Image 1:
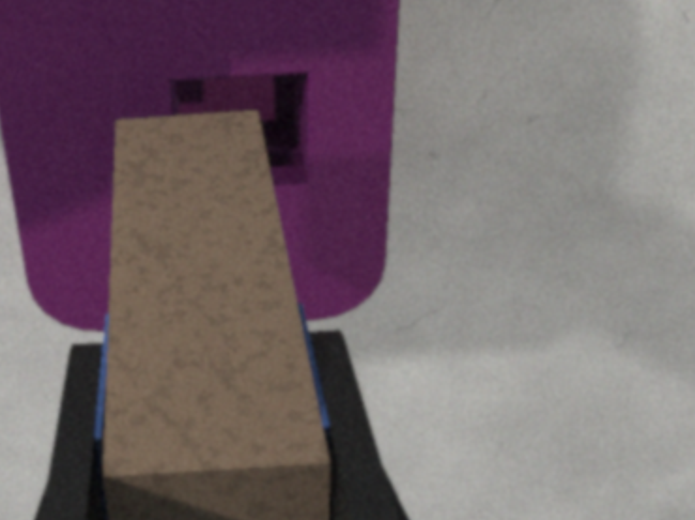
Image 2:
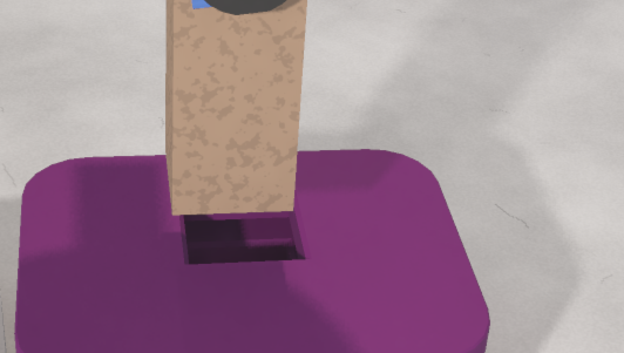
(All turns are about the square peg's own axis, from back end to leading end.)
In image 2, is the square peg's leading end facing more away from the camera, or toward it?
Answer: Away
